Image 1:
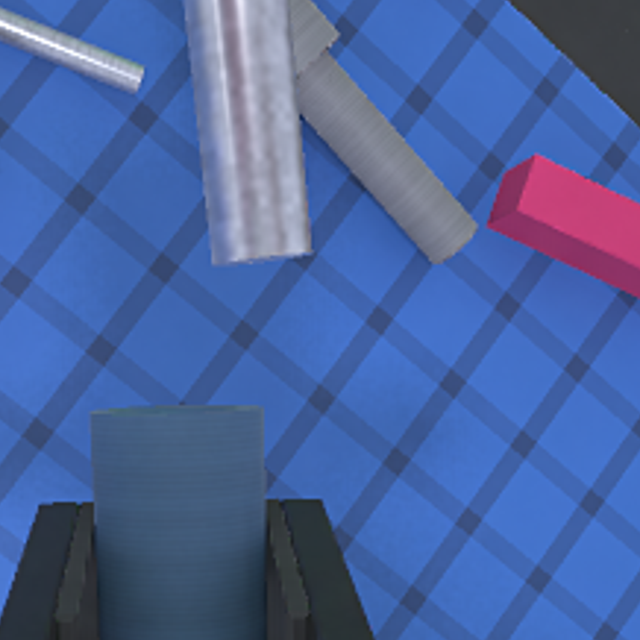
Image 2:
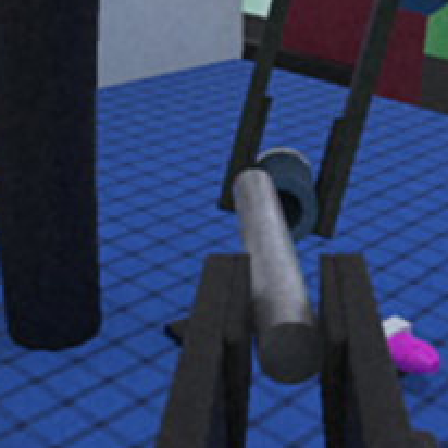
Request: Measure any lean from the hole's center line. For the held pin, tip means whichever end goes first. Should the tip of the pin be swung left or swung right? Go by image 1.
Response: It should be swung left.

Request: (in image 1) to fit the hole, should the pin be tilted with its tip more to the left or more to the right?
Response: left

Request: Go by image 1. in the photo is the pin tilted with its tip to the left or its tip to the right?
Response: right

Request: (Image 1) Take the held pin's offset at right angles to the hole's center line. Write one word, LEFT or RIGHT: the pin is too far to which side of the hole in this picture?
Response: RIGHT

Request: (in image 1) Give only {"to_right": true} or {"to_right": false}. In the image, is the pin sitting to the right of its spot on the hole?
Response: {"to_right": true}

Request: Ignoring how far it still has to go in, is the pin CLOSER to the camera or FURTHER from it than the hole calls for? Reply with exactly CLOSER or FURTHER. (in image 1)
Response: CLOSER

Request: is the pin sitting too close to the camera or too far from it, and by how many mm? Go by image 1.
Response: too close to the camera, 6 mm
